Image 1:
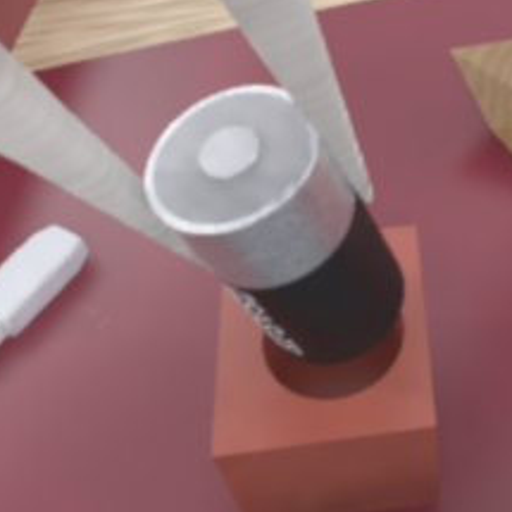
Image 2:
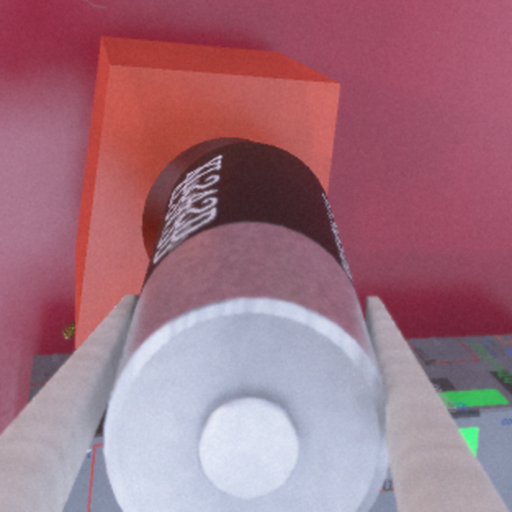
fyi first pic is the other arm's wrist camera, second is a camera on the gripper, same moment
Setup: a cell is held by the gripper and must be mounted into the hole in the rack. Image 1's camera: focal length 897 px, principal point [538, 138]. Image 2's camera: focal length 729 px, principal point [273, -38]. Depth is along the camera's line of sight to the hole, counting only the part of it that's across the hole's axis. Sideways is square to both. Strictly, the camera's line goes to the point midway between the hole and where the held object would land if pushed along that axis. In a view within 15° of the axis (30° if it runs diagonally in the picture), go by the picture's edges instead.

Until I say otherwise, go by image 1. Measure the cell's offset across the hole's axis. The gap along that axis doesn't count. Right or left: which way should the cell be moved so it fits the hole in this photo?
left
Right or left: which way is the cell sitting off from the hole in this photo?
right
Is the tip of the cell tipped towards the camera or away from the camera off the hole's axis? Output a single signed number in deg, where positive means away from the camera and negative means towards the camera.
1.2
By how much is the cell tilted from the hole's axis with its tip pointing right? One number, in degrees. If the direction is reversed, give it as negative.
13.1
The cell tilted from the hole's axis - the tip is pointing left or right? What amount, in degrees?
right, 13.1°
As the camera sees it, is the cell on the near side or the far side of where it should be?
the far side
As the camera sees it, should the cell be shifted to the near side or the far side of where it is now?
the near side
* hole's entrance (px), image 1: [334, 334]
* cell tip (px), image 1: [338, 299]
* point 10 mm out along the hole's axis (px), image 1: [329, 313]
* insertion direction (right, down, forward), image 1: [-0.07, 0.66, 0.75]
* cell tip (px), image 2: [247, 224]
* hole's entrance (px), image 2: [224, 218]
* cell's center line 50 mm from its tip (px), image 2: [248, 381]
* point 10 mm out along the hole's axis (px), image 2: [234, 236]
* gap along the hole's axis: 11 mm
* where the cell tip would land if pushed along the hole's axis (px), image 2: [235, 204]
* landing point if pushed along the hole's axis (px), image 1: [342, 322]
